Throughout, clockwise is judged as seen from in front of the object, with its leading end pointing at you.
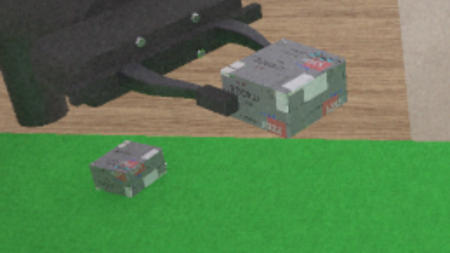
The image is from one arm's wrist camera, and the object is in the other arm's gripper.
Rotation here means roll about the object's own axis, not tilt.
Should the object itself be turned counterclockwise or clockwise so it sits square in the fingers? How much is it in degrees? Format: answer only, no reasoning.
counterclockwise, 0.8 degrees
